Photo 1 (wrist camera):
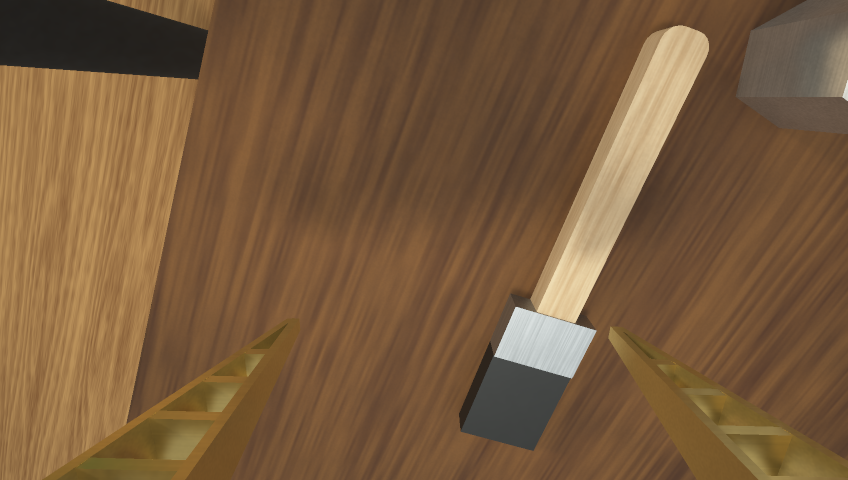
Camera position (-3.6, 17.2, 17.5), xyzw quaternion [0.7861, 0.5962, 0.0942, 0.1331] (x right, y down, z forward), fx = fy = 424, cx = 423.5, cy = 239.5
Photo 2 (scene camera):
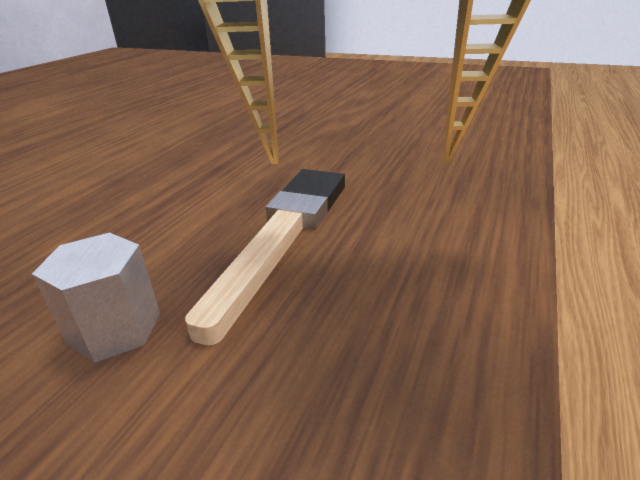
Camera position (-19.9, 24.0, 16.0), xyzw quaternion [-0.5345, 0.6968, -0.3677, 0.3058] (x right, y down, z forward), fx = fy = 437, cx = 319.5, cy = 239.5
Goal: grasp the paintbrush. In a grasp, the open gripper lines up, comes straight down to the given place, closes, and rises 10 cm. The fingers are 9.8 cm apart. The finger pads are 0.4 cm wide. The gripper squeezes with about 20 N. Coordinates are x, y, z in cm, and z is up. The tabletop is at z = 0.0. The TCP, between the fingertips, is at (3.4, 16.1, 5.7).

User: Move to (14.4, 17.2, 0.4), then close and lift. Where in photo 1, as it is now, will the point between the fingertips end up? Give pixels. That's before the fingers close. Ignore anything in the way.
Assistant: (522, 452)

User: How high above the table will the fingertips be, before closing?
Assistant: 0.4 cm

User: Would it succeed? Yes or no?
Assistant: No
